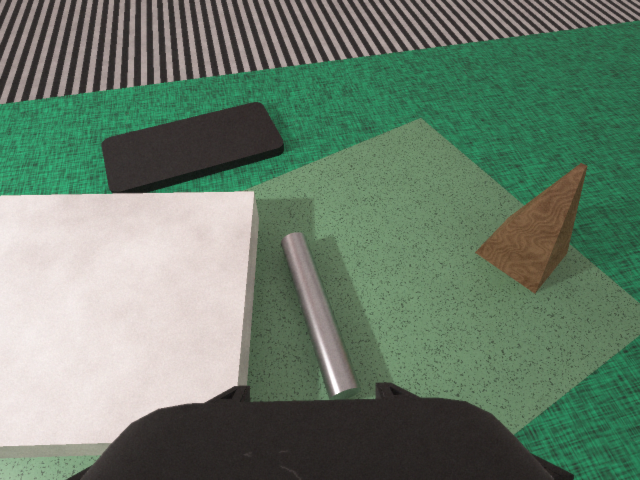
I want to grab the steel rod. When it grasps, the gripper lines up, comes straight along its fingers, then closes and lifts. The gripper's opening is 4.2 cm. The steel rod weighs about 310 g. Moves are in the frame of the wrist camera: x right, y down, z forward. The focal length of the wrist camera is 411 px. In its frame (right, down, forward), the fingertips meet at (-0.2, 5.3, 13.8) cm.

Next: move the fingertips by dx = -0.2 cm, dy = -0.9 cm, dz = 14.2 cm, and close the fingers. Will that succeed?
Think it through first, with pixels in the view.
Open fingertips: (282, 305) and (344, 304)
Their height above the table: 1.5 cm
Way in: clear.
The fingers overlap it by 1.1 cm from their tips.
Width at the pads: 2.0 cm
Once gripped, the pads press on it about 20° from head-on.
Weight: about 310 g
Center of mass: (316, 308)
The pads can hold that.
Answer: Yes.
